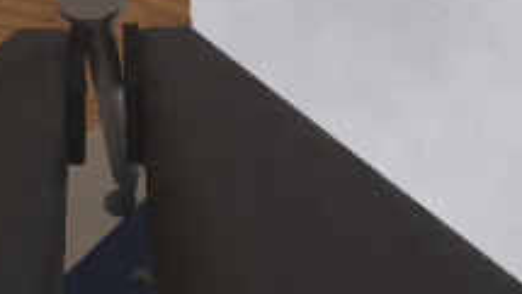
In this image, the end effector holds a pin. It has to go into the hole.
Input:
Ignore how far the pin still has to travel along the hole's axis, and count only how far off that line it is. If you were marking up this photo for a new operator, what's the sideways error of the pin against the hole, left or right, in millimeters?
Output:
Right, 1.1 mm
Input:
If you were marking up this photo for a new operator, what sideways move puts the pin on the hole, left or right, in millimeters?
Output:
Left, 1.1 mm
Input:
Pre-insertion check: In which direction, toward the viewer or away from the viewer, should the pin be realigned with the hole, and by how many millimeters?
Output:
Away from the viewer, 2.3 mm
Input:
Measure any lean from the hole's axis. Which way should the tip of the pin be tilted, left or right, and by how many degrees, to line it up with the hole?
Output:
Left, 6.5 degrees
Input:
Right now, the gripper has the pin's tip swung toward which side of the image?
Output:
Right
